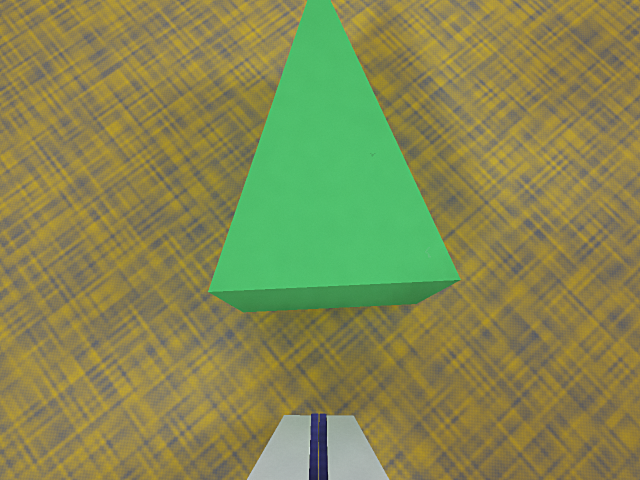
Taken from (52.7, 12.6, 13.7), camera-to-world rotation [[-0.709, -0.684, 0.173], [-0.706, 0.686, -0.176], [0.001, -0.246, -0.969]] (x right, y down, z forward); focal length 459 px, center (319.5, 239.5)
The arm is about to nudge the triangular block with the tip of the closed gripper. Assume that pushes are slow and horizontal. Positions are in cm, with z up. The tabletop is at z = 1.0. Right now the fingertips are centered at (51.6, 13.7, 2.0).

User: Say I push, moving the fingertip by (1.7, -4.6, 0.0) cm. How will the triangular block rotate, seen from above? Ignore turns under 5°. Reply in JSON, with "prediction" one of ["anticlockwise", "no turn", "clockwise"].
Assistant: {"prediction": "anticlockwise"}

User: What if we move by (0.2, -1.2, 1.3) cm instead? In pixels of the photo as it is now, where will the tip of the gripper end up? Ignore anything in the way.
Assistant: (349, 387)
